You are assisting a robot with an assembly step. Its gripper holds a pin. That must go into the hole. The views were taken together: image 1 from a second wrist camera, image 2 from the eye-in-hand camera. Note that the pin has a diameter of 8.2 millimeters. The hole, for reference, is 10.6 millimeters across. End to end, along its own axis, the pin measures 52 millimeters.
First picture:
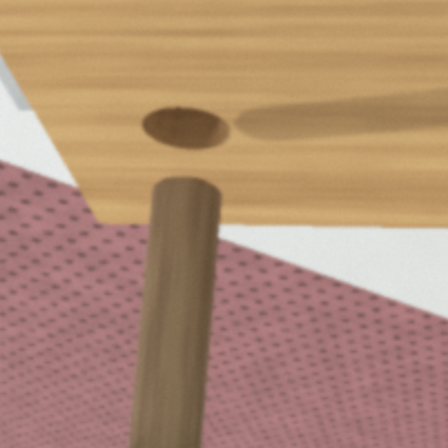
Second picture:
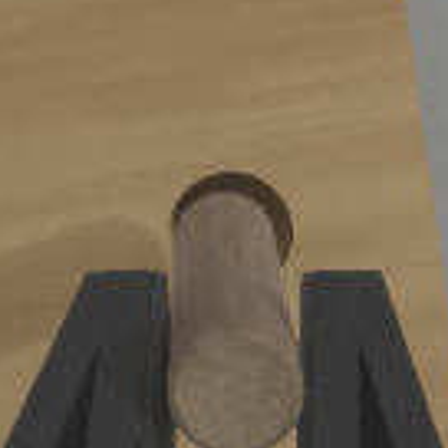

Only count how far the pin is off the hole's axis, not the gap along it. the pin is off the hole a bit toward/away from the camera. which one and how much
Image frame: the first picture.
away, 0.6 mm
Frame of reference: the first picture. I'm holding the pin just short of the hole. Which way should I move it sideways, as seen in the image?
Left.
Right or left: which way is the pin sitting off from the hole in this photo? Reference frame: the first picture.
right
